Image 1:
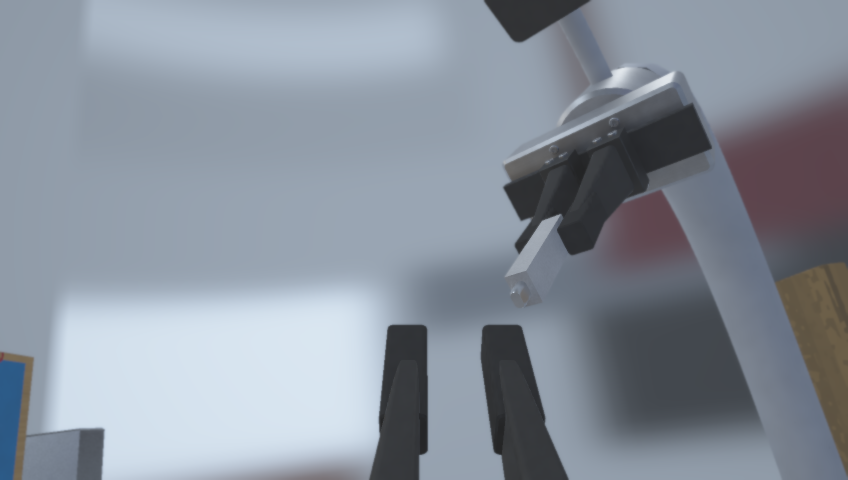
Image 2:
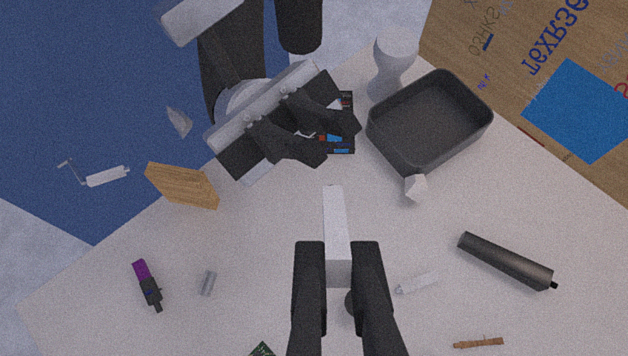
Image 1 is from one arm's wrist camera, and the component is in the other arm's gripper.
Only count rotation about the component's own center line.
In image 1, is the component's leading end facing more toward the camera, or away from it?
toward
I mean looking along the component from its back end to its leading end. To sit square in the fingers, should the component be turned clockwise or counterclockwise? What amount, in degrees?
0 degrees
